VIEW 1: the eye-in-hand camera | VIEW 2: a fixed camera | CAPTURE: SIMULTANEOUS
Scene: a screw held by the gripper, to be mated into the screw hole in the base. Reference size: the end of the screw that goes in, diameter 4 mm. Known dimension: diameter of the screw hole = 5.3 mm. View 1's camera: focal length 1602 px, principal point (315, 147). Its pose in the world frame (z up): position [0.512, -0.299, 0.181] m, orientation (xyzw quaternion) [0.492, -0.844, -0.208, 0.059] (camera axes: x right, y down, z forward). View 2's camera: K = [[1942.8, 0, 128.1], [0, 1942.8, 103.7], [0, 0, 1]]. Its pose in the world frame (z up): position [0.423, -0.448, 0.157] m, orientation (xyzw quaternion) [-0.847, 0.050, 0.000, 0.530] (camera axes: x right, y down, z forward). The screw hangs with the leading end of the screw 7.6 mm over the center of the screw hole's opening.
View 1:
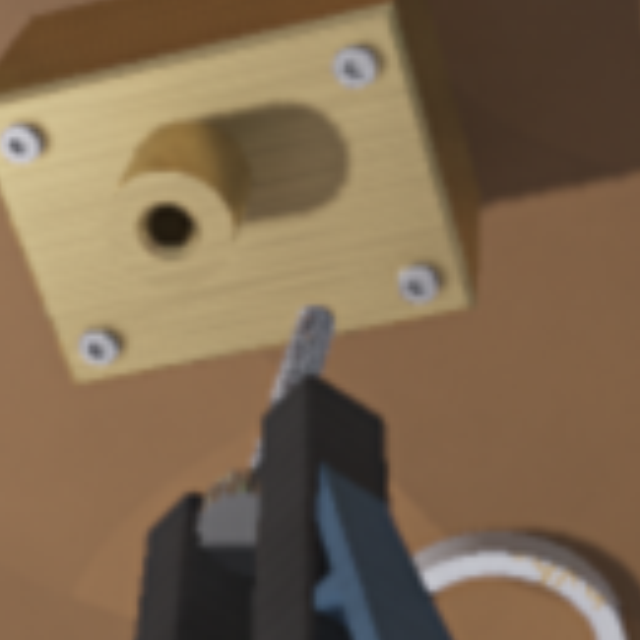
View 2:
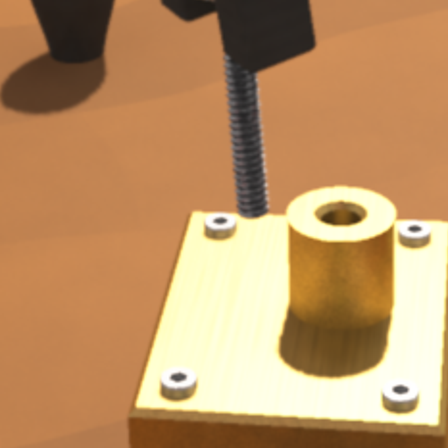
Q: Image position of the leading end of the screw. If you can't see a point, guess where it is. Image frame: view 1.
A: (317, 318)
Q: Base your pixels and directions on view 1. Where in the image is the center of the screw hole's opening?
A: (168, 231)
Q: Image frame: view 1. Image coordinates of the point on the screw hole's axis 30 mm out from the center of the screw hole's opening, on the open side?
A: (104, 387)
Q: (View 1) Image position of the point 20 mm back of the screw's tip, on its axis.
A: (279, 447)
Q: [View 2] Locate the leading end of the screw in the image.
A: (253, 213)
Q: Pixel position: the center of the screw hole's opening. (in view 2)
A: (341, 213)
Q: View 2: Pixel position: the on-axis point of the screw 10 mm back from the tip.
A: (246, 137)
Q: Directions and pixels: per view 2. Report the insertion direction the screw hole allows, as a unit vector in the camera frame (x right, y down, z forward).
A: [0.05, 0.90, 0.44]
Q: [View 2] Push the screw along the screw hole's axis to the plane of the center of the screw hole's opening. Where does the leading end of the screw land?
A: (254, 267)
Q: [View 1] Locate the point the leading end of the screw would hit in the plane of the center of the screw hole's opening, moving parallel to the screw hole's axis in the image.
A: (324, 282)
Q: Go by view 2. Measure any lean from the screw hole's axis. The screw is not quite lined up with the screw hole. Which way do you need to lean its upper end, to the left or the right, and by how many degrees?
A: To the right, 3.2°
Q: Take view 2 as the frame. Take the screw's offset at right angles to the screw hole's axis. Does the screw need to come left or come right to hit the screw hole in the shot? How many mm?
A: Right, 10.9 mm
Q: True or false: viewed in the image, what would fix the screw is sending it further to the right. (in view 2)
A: True
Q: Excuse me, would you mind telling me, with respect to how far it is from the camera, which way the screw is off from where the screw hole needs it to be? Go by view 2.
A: Too near the camera
